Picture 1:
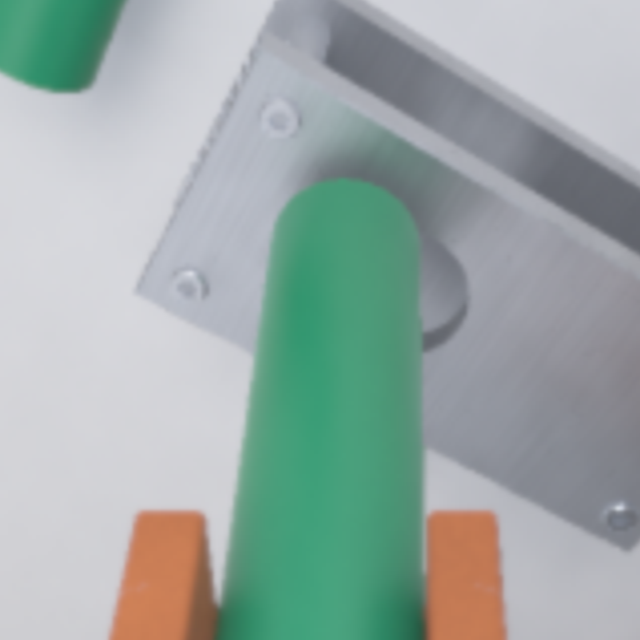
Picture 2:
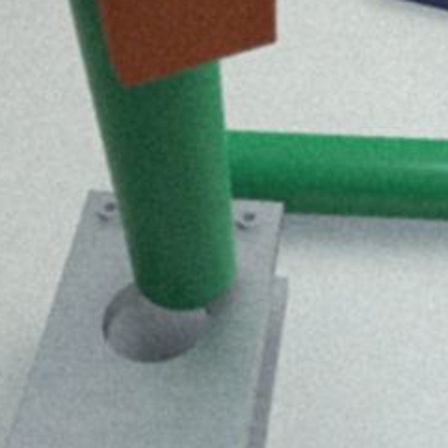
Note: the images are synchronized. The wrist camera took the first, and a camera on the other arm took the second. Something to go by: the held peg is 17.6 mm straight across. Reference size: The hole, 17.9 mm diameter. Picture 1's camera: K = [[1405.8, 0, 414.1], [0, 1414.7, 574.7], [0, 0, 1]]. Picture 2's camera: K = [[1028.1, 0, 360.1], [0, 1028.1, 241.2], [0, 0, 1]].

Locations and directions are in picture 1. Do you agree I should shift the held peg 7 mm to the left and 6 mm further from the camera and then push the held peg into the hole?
Not yet. That move goes the wrong way. Swing the held peg's tail end 5° to the left, pivoting on its tip. Move the held peg 7 mm to the right and 6 mm further from the camera. Then slide it straight in.
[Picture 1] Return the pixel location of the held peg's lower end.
[345, 248]
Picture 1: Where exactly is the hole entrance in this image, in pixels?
[397, 294]
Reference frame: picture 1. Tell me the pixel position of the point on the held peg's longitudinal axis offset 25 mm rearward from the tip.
[338, 369]
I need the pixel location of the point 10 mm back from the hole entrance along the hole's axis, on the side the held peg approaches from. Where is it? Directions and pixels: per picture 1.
[388, 338]
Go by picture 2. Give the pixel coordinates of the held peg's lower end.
[185, 267]
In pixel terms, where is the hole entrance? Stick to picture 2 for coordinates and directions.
[155, 318]
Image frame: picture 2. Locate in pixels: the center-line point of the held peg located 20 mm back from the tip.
[174, 198]
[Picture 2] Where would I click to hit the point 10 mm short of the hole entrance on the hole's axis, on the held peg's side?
[147, 283]
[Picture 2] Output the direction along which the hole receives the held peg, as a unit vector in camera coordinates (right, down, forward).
[-0.02, 0.62, 0.78]
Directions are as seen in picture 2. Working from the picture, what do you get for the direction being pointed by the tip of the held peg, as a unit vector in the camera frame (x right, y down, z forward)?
[-0.06, 0.56, 0.83]
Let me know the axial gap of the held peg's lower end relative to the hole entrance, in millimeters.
3 mm
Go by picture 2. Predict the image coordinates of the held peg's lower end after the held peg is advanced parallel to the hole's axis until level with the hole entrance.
[187, 278]
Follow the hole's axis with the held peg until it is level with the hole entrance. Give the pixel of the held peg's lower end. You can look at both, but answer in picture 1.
[349, 235]
